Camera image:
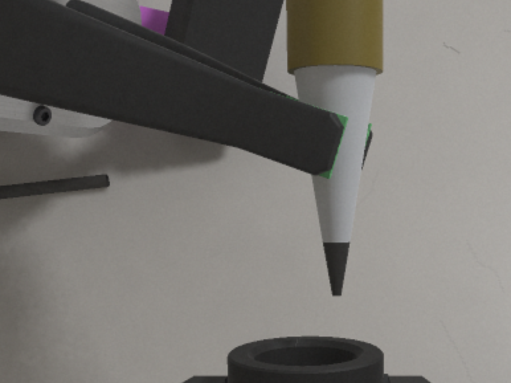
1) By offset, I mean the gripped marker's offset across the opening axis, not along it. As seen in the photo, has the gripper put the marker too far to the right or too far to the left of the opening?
It has put it too far to the right.

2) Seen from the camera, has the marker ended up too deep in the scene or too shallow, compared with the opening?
Too deep
